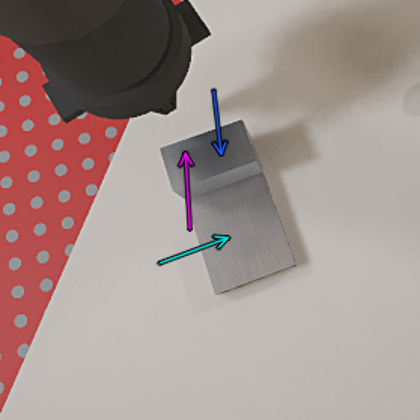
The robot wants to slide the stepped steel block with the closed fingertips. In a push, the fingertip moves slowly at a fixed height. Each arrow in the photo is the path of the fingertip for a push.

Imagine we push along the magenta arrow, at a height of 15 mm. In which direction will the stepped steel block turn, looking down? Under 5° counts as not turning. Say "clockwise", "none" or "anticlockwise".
clockwise
